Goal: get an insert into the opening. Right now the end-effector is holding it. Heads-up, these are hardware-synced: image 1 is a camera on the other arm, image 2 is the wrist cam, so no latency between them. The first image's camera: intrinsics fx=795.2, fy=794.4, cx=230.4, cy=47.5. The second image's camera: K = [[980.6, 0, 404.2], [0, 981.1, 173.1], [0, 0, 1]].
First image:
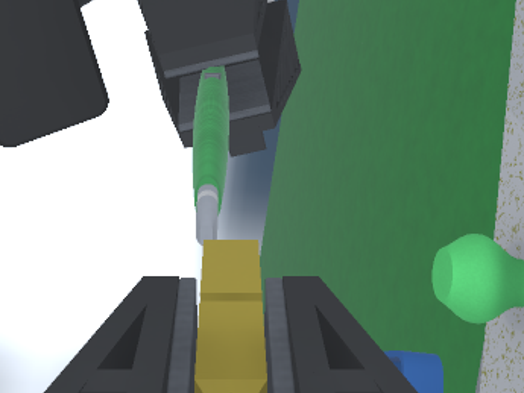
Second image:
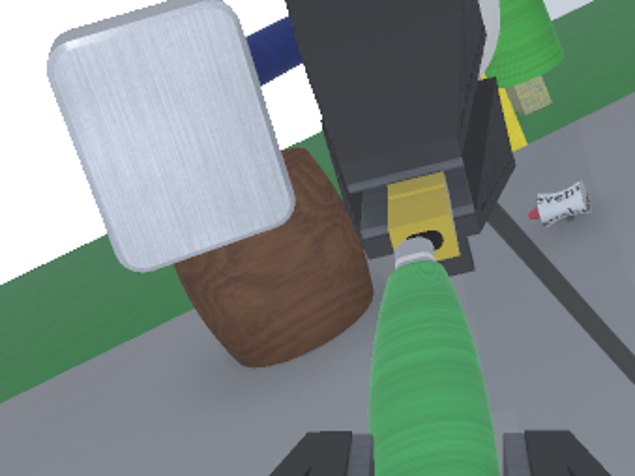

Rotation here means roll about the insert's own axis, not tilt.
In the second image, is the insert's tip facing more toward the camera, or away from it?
Away
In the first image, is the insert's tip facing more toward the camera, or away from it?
Toward
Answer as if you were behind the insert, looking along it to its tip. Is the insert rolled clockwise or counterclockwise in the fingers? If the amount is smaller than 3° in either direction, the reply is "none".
Counterclockwise
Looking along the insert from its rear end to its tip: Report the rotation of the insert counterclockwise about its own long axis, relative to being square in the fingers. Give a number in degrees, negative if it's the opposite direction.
12.9
